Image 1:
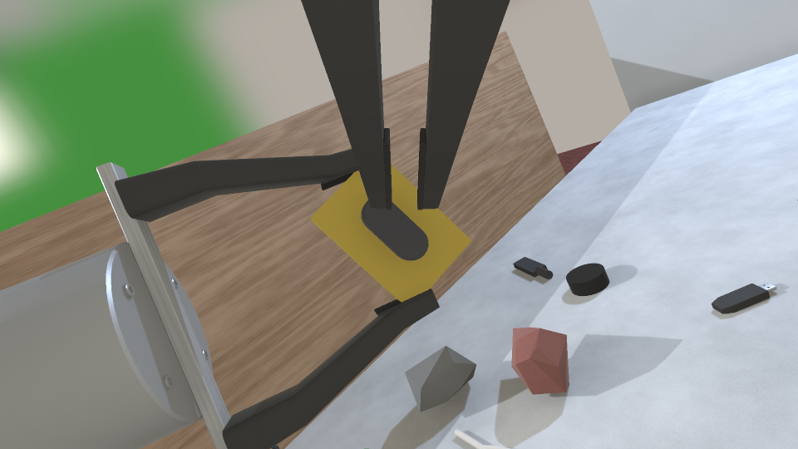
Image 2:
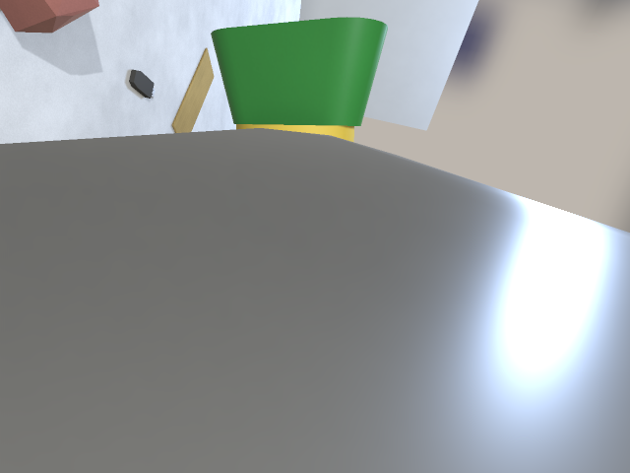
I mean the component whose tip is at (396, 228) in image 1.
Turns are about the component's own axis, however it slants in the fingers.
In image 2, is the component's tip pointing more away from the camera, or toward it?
Away

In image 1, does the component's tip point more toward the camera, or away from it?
Toward

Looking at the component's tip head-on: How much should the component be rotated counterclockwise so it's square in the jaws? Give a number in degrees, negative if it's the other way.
-23.7
